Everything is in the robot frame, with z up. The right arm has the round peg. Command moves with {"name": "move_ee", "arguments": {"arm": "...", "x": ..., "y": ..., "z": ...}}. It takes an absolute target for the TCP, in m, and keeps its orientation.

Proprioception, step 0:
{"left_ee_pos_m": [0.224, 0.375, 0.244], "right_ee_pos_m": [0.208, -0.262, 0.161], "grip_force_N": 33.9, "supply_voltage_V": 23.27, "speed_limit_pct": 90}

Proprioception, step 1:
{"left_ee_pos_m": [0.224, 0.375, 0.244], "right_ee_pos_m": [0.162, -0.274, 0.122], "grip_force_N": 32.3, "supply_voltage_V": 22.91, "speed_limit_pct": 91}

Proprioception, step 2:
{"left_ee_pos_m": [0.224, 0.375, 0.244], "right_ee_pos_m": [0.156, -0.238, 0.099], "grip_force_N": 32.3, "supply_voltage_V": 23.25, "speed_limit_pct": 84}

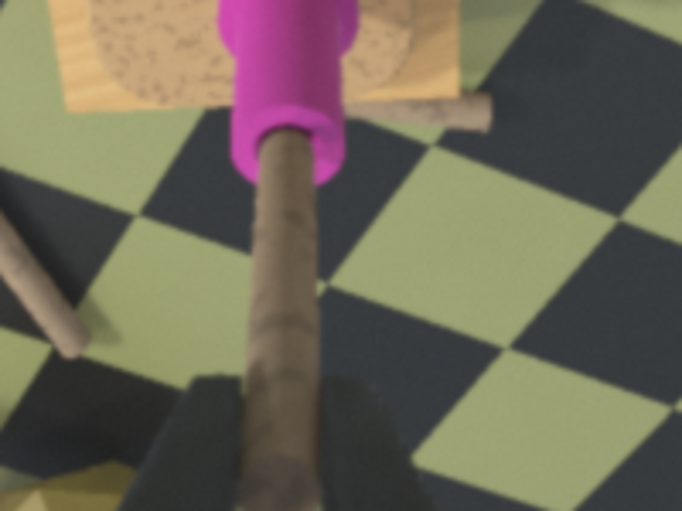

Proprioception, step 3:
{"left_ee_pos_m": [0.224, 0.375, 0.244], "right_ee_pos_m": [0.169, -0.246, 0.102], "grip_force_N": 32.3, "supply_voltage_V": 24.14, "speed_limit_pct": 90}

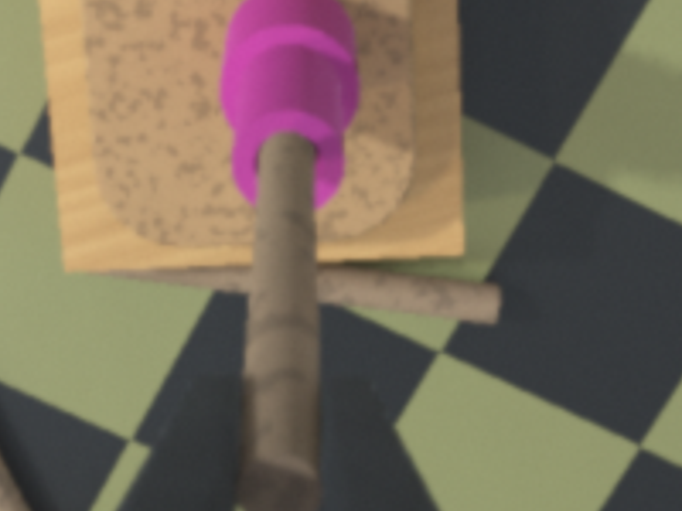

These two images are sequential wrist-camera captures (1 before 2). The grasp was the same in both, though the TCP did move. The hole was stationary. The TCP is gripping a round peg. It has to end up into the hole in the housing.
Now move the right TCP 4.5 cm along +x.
{"name": "move_ee", "arguments": {"arm": "right", "x": 0.214, "y": -0.246, "z": 0.102}}
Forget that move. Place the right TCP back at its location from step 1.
{"name": "move_ee", "arguments": {"arm": "right", "x": 0.162, "y": -0.274, "z": 0.122}}
